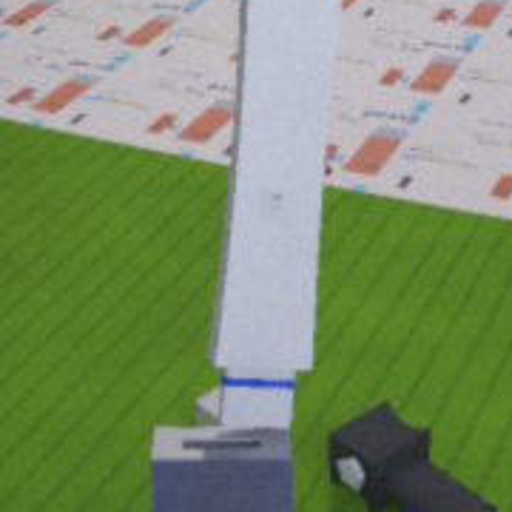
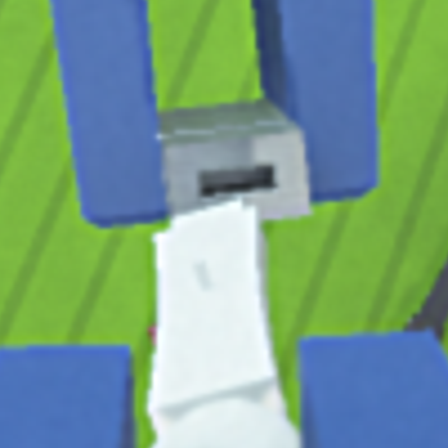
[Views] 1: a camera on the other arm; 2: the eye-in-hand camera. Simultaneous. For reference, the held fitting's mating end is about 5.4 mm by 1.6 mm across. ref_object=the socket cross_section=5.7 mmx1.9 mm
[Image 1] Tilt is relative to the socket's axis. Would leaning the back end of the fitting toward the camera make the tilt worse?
No
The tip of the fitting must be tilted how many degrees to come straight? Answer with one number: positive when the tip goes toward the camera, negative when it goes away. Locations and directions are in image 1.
-10°
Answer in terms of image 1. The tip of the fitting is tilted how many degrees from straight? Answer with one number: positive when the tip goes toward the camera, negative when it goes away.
+10°
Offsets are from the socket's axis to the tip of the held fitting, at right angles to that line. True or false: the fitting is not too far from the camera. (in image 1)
False
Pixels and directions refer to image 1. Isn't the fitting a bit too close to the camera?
No
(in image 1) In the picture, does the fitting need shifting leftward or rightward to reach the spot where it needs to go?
It needs shifting leftward.
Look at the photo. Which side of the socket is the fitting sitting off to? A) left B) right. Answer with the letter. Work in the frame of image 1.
B
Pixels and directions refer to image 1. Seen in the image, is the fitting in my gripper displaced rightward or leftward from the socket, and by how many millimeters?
Rightward, 2 mm
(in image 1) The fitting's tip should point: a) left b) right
b
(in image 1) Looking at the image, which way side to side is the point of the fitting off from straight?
Left
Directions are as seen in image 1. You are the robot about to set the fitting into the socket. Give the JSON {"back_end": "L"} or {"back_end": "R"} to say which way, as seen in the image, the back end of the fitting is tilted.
{"back_end": "R"}
